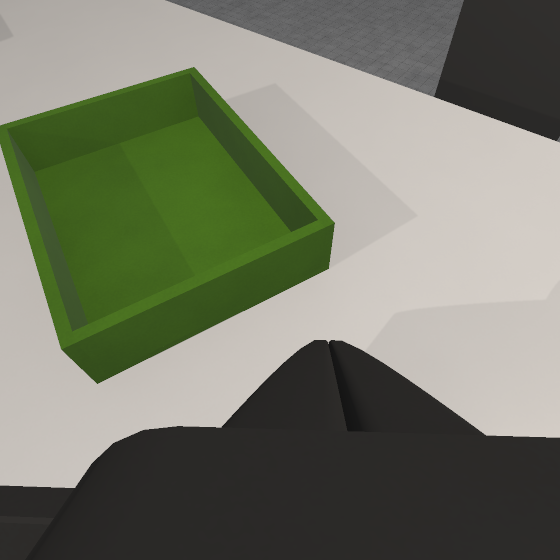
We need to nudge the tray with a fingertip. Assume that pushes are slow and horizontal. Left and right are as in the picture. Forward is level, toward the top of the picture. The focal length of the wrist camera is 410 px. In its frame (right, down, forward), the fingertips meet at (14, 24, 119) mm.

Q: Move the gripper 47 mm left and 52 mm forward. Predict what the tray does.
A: It slides along with almost no turn.

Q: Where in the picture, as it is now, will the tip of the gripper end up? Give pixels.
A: (189, 228)
